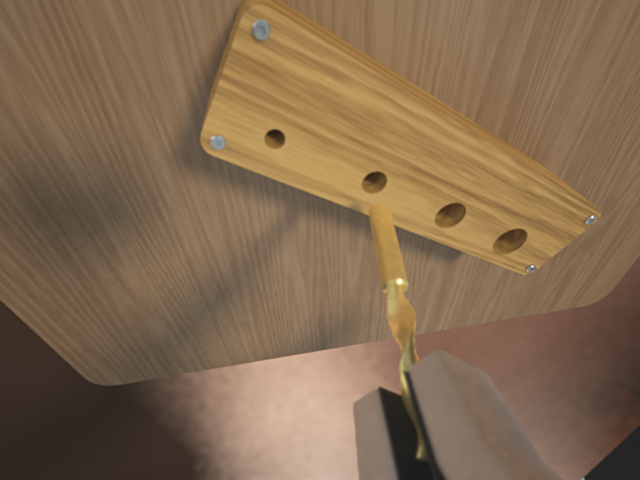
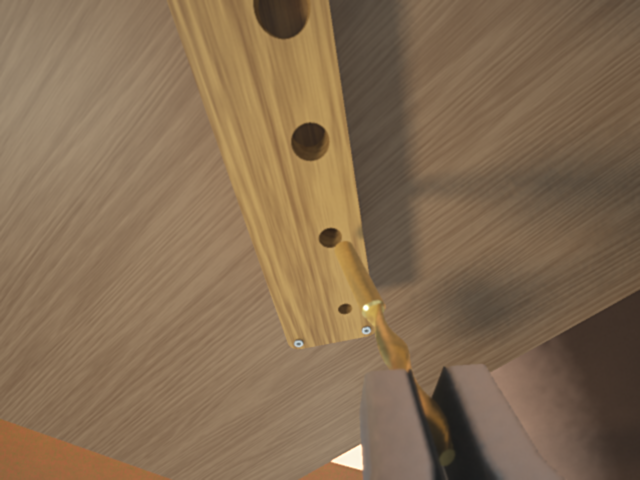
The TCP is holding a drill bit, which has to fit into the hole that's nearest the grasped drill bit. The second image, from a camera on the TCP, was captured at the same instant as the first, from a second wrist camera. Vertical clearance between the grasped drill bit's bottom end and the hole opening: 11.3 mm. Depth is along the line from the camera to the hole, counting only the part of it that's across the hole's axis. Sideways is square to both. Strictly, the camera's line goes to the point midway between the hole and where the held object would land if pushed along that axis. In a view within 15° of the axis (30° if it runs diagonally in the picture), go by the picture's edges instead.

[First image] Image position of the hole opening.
[374, 182]
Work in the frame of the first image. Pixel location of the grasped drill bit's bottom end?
[378, 210]
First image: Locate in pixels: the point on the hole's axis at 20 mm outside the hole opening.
[390, 214]
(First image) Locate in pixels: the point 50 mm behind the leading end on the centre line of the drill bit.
[406, 338]
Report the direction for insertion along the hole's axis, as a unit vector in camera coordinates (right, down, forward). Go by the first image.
[-0.16, -0.66, 0.74]
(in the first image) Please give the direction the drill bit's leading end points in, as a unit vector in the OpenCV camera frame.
[-0.02, -0.73, 0.69]
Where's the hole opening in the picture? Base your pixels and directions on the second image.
[330, 238]
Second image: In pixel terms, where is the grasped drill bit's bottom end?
[343, 248]
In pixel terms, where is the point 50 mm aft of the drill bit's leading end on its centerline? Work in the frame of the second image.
[395, 352]
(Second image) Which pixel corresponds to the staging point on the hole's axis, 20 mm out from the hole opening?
[335, 265]
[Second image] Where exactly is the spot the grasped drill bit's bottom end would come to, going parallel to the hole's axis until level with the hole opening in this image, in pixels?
[339, 233]
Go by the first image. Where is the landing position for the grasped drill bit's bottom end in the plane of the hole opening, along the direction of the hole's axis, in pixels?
[370, 192]
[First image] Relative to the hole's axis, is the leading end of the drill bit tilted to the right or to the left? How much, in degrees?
right, 9°
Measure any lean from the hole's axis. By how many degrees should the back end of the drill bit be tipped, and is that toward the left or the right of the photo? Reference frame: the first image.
9°, toward the right.
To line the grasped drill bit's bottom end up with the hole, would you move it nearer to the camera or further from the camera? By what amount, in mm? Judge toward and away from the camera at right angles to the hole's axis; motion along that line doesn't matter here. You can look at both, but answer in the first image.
nearer, 3 mm
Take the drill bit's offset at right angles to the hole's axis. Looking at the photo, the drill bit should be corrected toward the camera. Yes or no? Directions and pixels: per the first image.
Yes
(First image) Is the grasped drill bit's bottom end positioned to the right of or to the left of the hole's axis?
left
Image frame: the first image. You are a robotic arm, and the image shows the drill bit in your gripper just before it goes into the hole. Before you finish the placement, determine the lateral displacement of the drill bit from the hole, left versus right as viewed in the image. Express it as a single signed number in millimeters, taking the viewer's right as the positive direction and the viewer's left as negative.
-3 mm
